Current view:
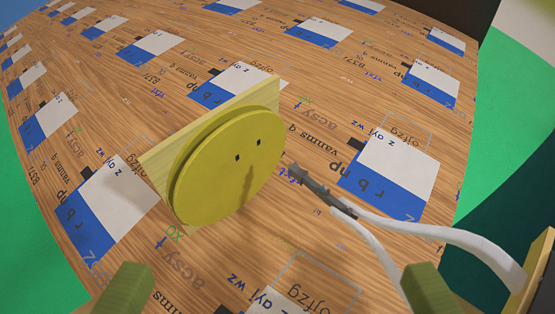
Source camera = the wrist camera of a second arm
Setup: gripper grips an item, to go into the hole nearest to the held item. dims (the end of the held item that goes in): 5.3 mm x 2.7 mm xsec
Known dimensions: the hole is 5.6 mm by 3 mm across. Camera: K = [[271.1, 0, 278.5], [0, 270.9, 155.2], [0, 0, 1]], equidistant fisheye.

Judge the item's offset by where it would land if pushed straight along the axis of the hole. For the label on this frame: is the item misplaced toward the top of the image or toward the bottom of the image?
Top

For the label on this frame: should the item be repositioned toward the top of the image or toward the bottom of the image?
Bottom

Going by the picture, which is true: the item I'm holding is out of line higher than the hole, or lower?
higher
